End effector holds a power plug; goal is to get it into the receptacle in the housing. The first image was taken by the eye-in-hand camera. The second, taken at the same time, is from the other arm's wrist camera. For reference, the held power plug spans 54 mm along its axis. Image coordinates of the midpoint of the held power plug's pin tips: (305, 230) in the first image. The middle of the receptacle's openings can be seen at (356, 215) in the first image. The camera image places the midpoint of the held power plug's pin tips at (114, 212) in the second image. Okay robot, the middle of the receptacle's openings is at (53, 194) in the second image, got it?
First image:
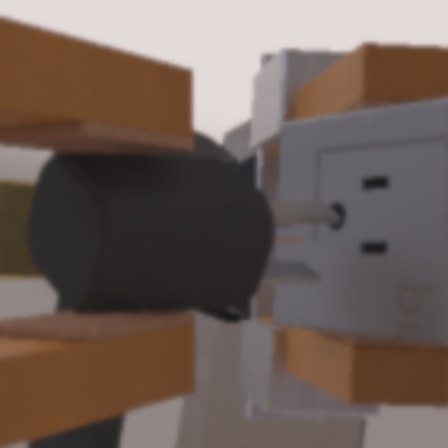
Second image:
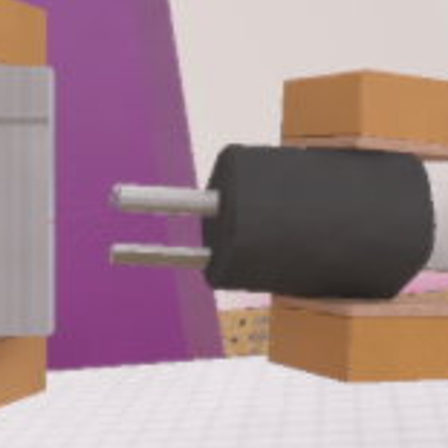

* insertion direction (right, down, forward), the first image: [0.86, 0.04, 0.51]
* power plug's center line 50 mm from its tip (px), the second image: (384, 227)
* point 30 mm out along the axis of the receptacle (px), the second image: (211, 194)
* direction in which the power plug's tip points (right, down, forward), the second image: [-1.00, -0.06, 0.07]
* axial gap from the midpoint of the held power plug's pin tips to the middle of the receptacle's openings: 11.5 mm
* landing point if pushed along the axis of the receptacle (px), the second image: (53, 212)
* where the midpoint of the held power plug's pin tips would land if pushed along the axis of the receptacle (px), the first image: (349, 233)
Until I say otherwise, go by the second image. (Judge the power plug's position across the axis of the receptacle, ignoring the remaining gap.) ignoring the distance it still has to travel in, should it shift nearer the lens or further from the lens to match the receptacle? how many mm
further from the lens, 1.7 mm
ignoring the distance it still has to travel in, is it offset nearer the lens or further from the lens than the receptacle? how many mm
nearer the lens, 1.7 mm
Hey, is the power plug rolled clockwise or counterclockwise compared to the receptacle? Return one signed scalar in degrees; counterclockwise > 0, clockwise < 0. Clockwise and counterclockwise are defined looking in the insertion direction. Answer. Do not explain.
-27
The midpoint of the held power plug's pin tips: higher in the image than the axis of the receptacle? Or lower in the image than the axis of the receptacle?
lower
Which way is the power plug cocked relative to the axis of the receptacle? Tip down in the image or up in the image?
up
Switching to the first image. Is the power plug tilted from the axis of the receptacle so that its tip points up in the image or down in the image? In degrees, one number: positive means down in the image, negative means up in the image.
-3
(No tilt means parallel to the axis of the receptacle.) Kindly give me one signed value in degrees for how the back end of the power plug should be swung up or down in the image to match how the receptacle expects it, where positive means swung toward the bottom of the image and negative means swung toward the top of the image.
-3°
